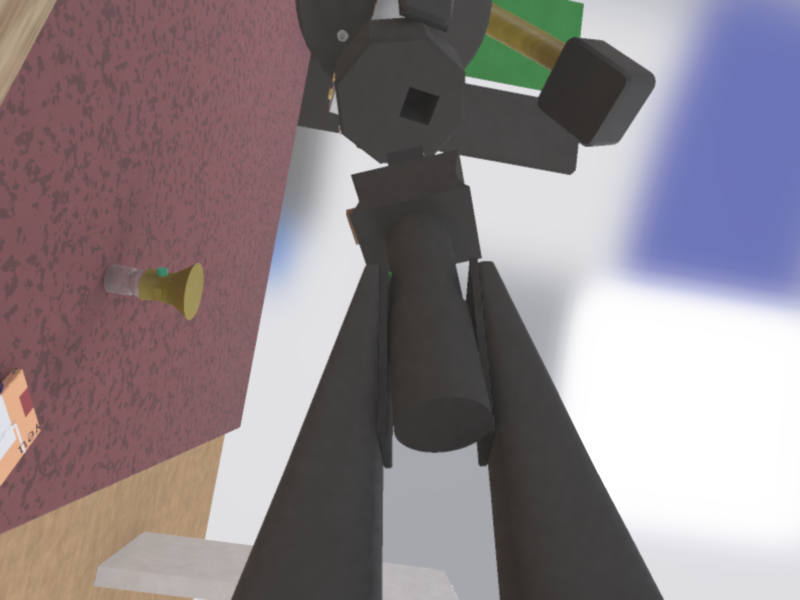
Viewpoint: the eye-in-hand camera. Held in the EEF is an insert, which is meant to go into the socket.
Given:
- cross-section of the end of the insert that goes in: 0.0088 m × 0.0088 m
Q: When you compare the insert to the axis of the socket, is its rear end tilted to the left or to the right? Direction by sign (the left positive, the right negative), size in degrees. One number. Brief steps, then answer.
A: Leading end at (408, 164)
50 mm back along its center line: (424, 288)
If it were straight, that would be at (424, 295)
The difference has a component of 1.8 px to the right
At about 5.47 px/mm, that's 1.8 / 5.47 = 0.3 mm
Its rear end leans asin(0.3 / 50) = 0° that way
=> 0
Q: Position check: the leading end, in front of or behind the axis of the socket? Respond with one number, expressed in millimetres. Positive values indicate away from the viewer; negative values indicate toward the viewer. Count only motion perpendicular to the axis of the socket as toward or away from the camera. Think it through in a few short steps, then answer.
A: Leading end at (408, 164), socket at (419, 106)
Gap along the axis ≈ 41.2 mm
Pushed straight in, it lands at (400, 99)
Its miss has a component of 10.3 px toward the viewer
Scale that way ≈ 3.19 px/mm
Offset = 10.3 / 3.19 = 3.2 mm
=> -3.2
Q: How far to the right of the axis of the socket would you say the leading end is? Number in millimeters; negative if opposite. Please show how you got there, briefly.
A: Leading end at (408, 164), socket at (419, 106)
Gap along the axis ≈ 41.2 mm
Pushed straight in, it lands at (400, 99)
Its miss has a component of 17.7 px to the left
Scale that way ≈ 3.27 px/mm
Offset = 17.7 / 3.27 = 5.4 mm
=> -5.4
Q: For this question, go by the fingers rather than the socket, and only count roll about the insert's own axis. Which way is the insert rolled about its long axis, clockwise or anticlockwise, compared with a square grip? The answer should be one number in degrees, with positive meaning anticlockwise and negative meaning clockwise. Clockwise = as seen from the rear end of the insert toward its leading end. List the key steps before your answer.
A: Across its leading end, its midline runs from (391, 168) to (424, 160)
Square in the fingers, that would run from (391, 165) to (424, 163)
So it's rolled about 11° anticlockwise
=> 11
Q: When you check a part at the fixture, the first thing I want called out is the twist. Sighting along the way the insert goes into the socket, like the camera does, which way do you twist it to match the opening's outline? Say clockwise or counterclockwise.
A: clockwise
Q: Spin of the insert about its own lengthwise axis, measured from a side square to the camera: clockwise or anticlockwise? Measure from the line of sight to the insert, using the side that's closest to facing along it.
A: anticlockwise
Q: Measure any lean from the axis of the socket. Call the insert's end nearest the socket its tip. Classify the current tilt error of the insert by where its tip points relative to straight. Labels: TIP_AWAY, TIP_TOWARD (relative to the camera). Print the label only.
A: TIP_AWAY
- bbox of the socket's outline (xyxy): [399, 86, 439, 125]
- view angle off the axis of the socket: 23°
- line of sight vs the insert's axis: 26°
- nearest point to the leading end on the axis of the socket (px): (431, 172)
